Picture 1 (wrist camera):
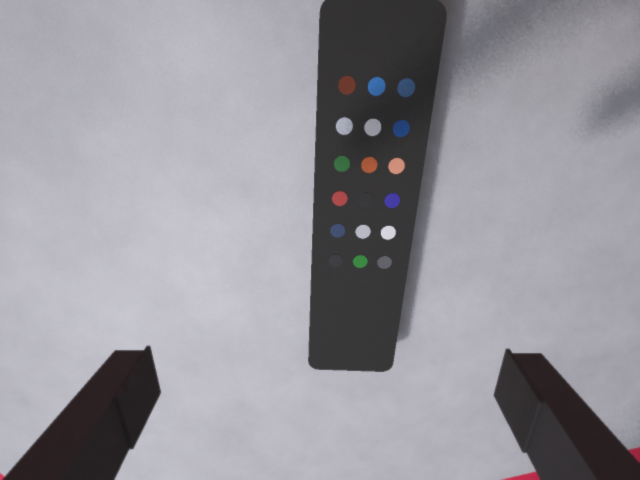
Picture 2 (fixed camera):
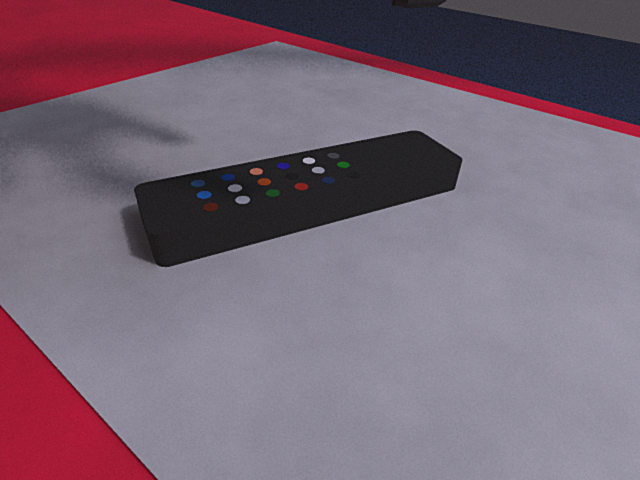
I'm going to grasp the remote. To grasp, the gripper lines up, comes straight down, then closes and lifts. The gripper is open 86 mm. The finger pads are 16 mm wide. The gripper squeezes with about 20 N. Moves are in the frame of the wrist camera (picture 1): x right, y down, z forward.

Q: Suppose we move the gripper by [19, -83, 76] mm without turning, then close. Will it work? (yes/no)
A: yes

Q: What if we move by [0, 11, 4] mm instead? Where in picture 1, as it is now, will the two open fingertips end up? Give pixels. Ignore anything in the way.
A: [163, 407] and [491, 410]

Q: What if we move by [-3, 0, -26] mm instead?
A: [80, 416] and [546, 420]

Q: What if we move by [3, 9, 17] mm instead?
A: [192, 380] and [482, 382]

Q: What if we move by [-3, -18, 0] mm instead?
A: [145, 296] and [487, 298]

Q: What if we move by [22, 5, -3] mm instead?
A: [241, 395] and [595, 398]

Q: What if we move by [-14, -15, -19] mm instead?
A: [44, 327] and [473, 331]

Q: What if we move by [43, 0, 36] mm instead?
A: [326, 334] and [575, 336]
